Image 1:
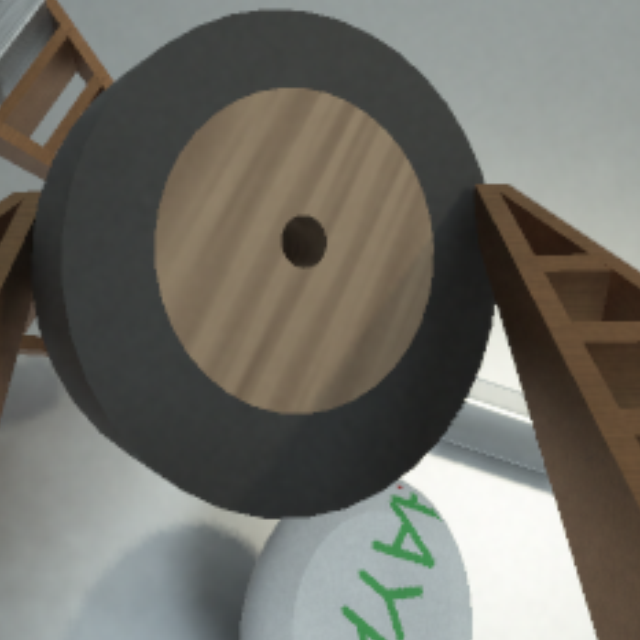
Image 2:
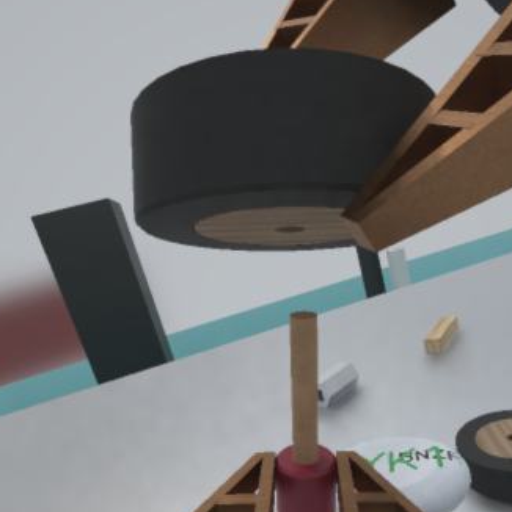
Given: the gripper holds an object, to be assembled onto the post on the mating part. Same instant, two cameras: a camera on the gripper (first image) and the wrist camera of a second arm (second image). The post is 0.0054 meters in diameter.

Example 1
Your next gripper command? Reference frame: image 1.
Swing the object's rear end 16° left and 8° toward the top of the picture, pivoting on its leading end. Shift the object 2 mm left and 2 mm toward the bottom of the picture. Then slide it straight on.
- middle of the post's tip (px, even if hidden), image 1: (215, 276)
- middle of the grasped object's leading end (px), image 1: (241, 245)
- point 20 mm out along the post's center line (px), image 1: (231, 252)
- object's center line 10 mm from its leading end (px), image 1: (274, 243)
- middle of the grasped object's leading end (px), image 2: (289, 229)
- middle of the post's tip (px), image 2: (303, 315)
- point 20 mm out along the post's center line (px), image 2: (301, 207)
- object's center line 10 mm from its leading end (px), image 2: (288, 174)
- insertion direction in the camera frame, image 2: [0.02, 0.95, 0.32]
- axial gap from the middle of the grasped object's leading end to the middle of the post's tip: 16 mm
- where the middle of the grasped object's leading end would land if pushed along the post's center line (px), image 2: (291, 314)
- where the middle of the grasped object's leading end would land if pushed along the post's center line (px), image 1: (227, 264)
